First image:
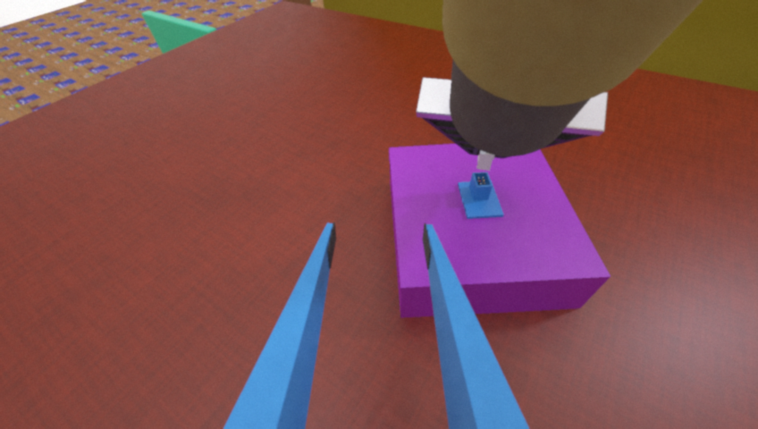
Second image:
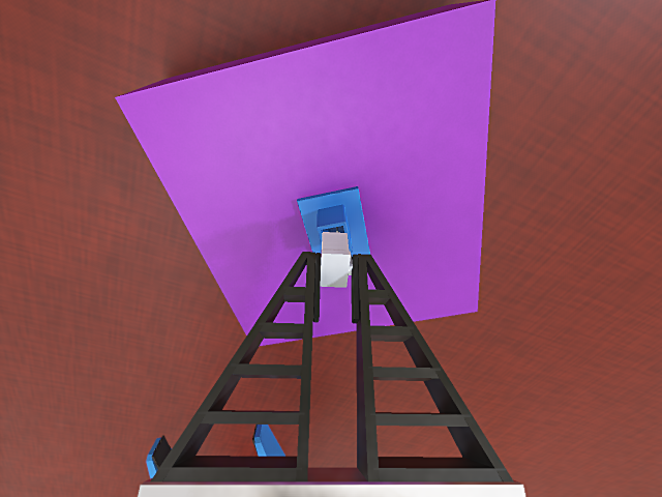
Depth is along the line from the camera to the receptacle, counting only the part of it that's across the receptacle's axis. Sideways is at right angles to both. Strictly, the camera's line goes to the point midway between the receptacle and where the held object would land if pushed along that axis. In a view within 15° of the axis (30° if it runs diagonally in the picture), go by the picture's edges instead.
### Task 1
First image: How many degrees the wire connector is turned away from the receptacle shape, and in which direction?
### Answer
16° clockwise

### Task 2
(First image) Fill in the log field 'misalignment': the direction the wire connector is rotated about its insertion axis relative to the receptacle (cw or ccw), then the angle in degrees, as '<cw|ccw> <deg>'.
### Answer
cw 16

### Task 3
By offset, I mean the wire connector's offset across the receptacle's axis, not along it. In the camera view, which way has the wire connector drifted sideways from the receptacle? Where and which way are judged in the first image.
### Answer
To the left

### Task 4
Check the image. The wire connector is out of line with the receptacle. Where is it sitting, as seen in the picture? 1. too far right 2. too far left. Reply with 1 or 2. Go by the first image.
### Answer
2

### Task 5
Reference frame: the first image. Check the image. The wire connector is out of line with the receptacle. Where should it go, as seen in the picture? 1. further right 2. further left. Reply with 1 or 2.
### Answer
1

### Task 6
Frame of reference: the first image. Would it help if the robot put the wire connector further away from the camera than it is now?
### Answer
No

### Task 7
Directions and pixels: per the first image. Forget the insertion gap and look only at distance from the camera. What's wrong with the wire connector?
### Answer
Too far from the camera.

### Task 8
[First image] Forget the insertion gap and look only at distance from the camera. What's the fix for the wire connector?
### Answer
Move it toward the camera.
